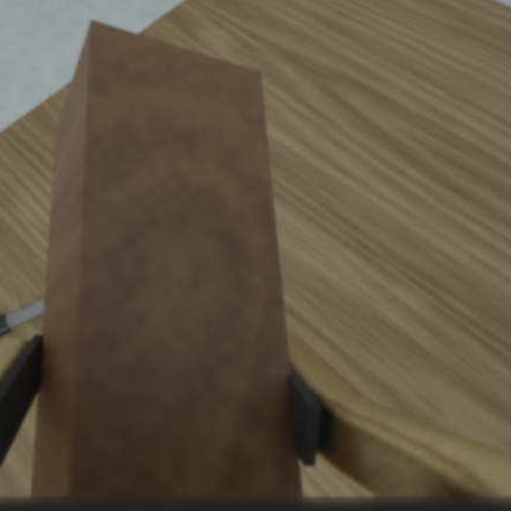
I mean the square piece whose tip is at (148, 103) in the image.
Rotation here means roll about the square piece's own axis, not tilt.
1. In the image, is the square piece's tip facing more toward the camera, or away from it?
Away
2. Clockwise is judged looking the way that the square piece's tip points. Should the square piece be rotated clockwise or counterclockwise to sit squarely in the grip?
Counterclockwise
